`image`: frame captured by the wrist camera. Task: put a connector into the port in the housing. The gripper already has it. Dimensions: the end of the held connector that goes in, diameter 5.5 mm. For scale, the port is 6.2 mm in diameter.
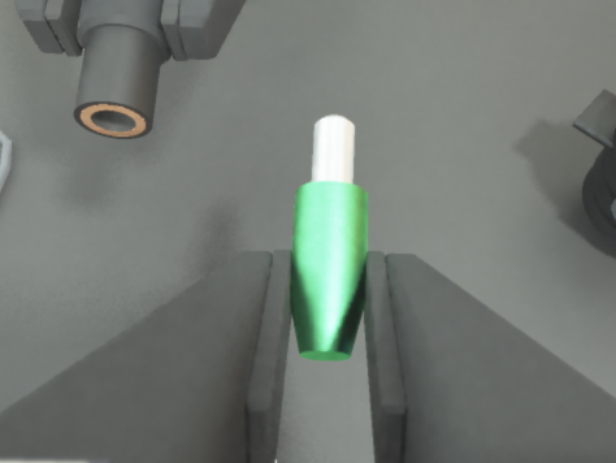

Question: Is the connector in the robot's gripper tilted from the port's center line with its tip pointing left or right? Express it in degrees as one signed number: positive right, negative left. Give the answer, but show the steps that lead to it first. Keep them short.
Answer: Tip at (334, 122)
30 mm back along its center line: (325, 339)
If it were straight, that would be at (328, 339)
The difference has a component of 3.2 px left
At about 8.11 px/mm, that's 3.2 / 8.11 = 0.4 mm
Its back end leans asin(0.4 / 30) = 1° that way, so its tip points right
So: +1

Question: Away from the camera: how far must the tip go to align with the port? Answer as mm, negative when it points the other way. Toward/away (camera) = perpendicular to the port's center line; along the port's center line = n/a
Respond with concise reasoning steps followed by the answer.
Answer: Tip at (334, 122), port at (113, 121)
Gap along the axis ≈ 0.2 mm
Pushed straight in, it lands at (334, 121)
Its miss has a component of 23.9 px closer to the camera
Scale that way ≈ 3.52 px/mm
Offset = 23.9 / 3.52 = 6.8 mm
So: +6.8

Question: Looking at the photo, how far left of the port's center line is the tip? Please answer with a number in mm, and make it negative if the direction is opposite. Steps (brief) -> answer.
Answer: Tip at (334, 122), port at (113, 121)
Gap along the axis ≈ 0.2 mm
Pushed straight in, it lands at (334, 121)
Its miss has a component of 220.3 px right
Scale that way ≈ 7.32 px/mm
Offset = 220.3 / 7.32 = 30.1 mm
So: -30.1
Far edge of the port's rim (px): (115, 131)
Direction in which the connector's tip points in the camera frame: [0.04, -0.93, 0.37]
